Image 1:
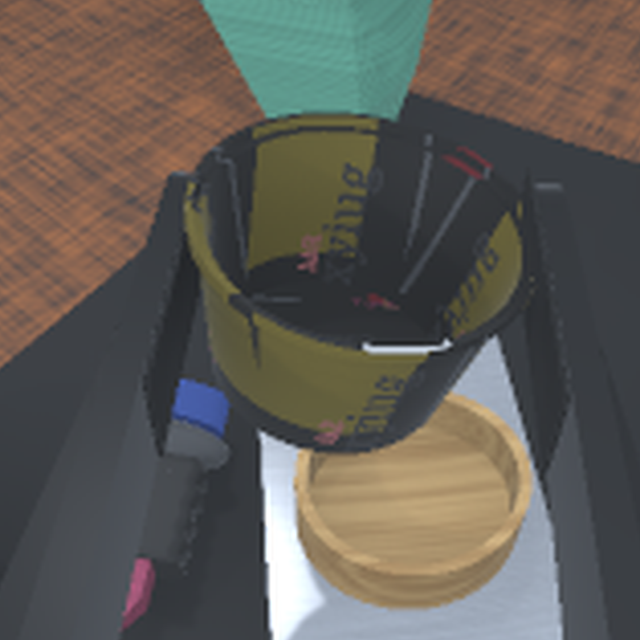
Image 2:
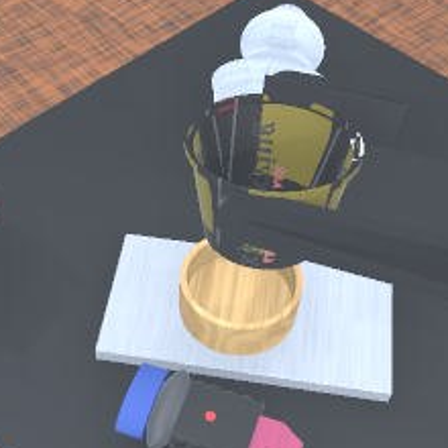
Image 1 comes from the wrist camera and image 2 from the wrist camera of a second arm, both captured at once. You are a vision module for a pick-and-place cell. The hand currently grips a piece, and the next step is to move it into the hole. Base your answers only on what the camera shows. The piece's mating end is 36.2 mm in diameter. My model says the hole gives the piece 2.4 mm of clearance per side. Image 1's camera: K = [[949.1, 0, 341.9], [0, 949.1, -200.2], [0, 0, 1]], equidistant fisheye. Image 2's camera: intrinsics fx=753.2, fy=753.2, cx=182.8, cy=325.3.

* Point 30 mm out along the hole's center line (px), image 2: (248, 224)
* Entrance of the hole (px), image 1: (413, 475)

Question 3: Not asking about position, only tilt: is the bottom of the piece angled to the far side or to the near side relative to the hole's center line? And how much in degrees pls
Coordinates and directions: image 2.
Near side, 9°

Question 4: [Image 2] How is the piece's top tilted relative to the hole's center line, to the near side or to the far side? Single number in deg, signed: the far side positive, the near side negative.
+9
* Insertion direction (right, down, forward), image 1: [-0.02, 0.95, 0.32]
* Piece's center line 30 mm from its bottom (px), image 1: (365, 227)
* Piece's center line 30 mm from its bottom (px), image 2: (272, 145)
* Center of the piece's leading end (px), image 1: (329, 361)
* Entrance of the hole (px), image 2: (241, 277)
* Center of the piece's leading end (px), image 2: (262, 229)
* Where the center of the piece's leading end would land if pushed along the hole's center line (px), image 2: (248, 317)
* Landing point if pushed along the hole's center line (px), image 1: (326, 502)
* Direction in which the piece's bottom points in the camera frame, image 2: [-0.02, 0.68, 0.73]
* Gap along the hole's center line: 47.5 mm

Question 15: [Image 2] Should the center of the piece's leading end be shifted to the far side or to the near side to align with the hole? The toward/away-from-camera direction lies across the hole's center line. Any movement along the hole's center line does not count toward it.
Far side

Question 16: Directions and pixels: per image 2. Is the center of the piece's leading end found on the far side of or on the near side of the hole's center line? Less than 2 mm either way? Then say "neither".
Near side
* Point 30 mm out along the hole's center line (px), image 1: (425, 392)
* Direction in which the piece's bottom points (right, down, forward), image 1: [-0.17, 0.94, 0.28]
